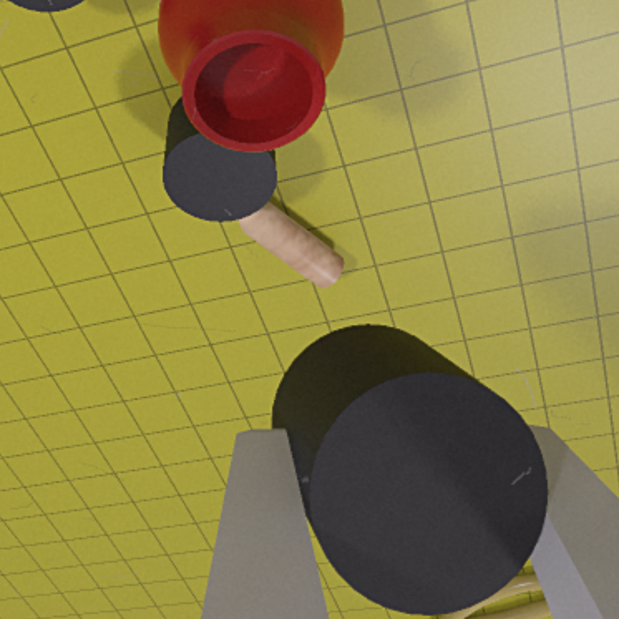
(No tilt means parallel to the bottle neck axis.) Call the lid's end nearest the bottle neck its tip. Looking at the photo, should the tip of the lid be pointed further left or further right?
It should be pointed further right.

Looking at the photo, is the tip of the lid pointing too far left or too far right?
It's pointing too far left.

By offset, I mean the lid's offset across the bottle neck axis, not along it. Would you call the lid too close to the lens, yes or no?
No

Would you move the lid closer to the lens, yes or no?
Yes

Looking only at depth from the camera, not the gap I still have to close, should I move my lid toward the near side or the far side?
Toward the near side.

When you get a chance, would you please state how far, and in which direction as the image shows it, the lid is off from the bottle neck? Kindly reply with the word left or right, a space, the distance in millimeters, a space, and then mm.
right 13 mm

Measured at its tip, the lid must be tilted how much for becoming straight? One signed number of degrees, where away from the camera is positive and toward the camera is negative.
-32.1°

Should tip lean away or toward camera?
toward

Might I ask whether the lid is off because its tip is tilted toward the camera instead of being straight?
No
